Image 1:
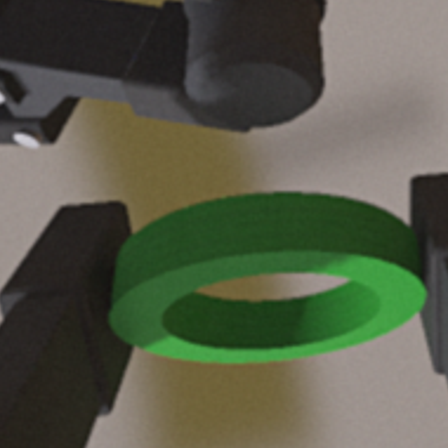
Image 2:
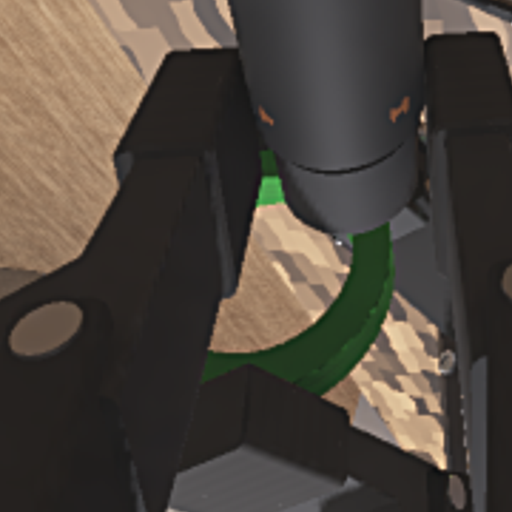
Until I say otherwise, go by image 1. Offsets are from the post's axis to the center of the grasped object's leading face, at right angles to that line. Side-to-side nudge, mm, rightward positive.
-2.3 mm
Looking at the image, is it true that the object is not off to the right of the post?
No
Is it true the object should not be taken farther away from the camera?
Yes
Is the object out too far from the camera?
Yes
